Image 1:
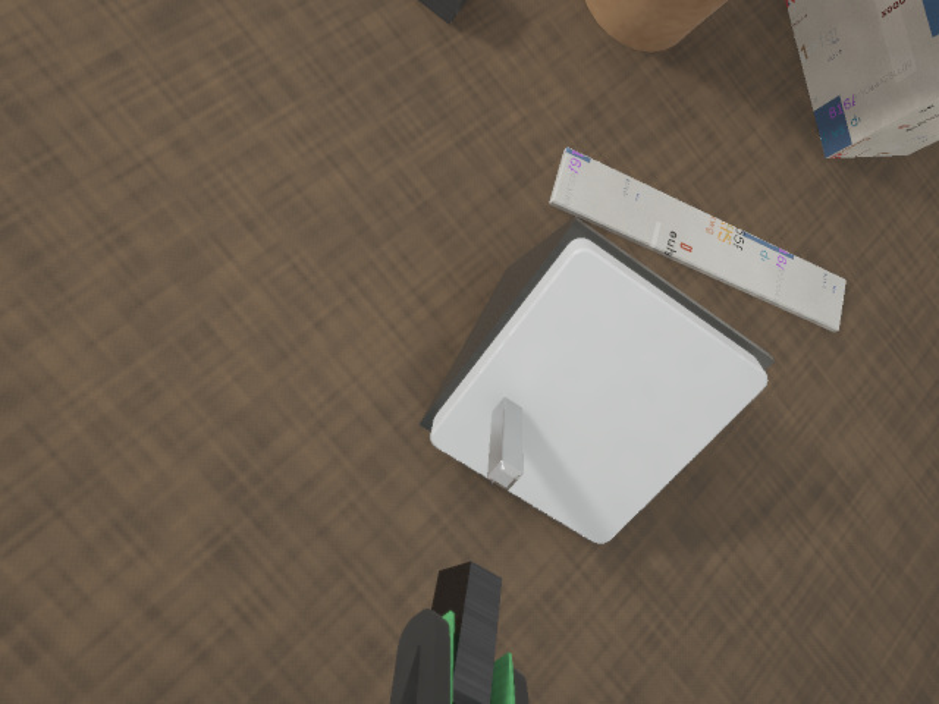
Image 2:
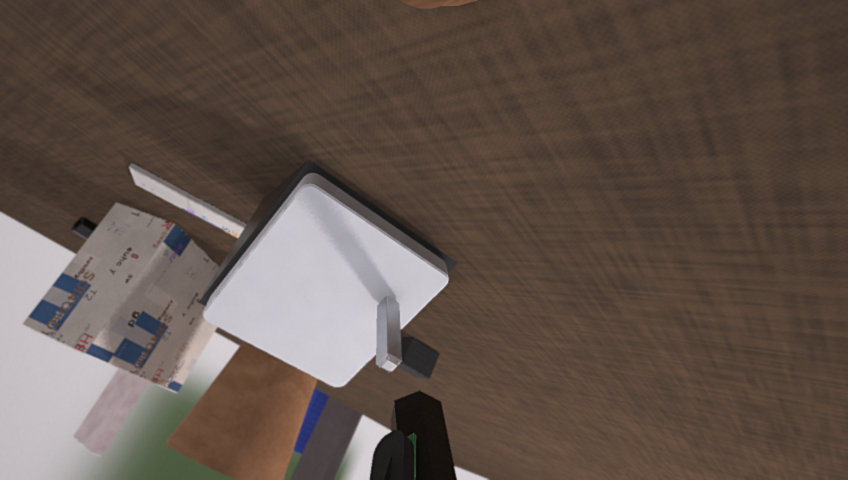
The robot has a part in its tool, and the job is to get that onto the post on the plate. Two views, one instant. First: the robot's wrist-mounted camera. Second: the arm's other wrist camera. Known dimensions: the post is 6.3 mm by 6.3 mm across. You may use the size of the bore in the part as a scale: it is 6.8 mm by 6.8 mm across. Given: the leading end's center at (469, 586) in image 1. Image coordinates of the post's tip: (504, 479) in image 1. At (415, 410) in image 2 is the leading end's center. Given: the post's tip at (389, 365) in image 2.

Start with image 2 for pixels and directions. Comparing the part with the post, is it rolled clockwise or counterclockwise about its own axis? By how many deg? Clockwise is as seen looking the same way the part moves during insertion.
counterclockwise, 1°
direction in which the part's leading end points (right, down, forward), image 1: [0.11, -0.48, 0.87]
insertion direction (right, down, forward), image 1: [0.07, -0.43, 0.90]

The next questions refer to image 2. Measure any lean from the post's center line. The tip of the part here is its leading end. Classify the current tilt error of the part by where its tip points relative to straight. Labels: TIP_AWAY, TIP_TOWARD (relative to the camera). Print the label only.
TIP_AWAY

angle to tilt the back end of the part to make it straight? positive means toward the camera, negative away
-3°
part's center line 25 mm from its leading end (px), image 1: (453, 694)
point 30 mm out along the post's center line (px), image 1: (501, 568)

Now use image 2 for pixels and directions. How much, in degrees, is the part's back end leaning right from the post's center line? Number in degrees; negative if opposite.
3

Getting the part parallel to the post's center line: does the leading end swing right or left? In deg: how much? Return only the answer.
right, 3°
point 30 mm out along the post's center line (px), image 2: (390, 442)

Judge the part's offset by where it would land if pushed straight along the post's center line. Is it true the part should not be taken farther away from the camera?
No
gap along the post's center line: 26.1 mm
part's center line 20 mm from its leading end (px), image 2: (424, 471)
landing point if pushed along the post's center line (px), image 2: (411, 346)
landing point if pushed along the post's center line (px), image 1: (476, 507)

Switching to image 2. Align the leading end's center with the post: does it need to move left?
yes

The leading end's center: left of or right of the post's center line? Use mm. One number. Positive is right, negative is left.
7.5
